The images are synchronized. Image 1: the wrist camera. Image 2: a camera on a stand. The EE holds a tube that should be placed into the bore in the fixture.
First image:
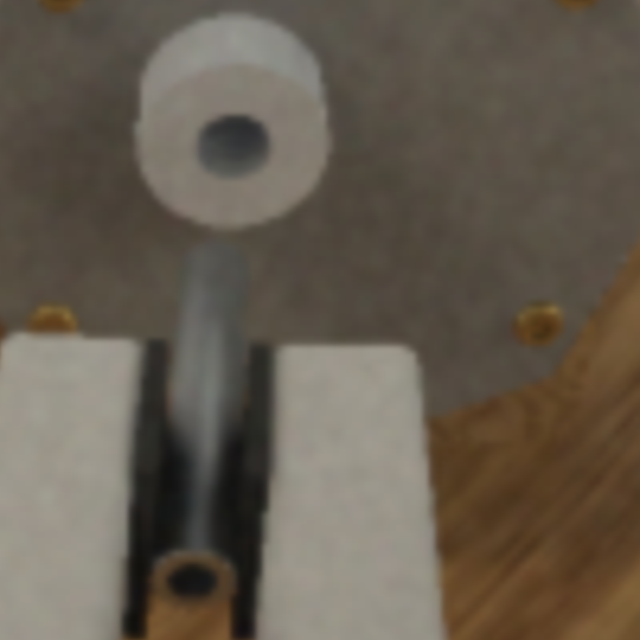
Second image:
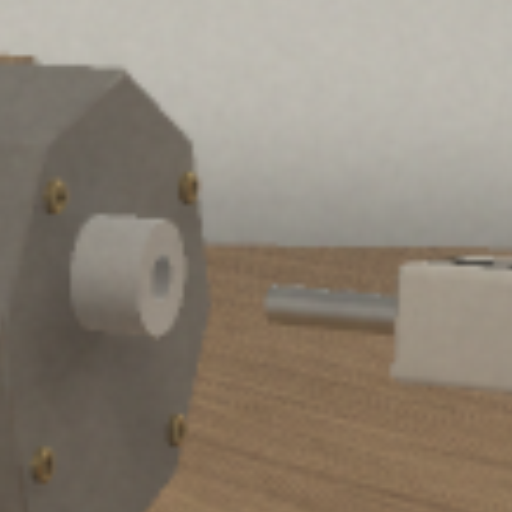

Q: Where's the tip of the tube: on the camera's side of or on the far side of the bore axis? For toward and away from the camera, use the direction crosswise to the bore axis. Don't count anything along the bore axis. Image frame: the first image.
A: Far side
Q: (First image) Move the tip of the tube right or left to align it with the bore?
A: Right
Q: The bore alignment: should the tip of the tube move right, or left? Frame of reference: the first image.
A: Right
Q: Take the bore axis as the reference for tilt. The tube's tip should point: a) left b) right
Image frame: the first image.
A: a
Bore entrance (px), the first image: (233, 147)
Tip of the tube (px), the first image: (214, 268)
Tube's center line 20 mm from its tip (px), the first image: (206, 390)
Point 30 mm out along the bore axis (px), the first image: (239, 306)
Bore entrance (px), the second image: (161, 278)
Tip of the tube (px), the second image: (272, 304)
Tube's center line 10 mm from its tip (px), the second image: (333, 310)
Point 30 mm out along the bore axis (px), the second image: (341, 294)
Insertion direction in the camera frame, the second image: [-0.87, -0.06, 0.50]
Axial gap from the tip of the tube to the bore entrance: 19.6 mm
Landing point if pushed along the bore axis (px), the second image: (156, 293)
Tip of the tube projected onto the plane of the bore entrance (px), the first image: (213, 167)
